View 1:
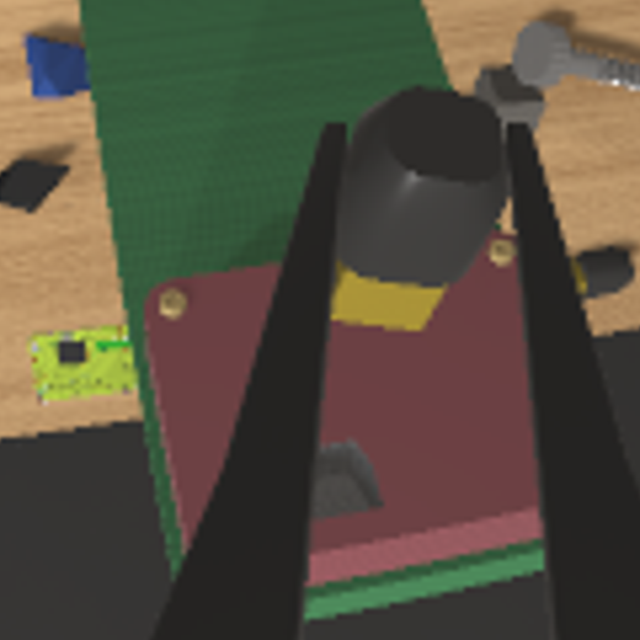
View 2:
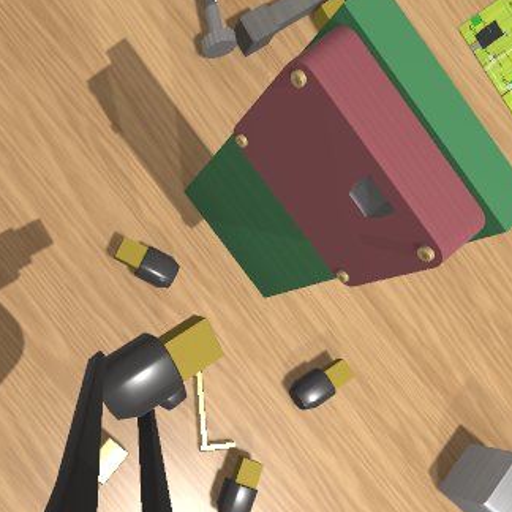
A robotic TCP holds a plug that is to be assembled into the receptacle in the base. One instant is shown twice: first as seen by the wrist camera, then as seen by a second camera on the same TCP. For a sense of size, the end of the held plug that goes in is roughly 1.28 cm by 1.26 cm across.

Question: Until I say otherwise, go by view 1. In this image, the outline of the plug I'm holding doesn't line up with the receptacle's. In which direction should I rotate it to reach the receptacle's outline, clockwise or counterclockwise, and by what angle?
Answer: Counterclockwise, 15.1°.

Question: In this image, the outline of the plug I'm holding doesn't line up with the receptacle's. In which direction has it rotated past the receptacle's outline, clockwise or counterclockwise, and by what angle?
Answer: Clockwise, 15.1°.

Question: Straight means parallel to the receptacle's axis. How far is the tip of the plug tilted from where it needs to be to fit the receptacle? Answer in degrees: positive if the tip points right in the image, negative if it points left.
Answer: -7.6°
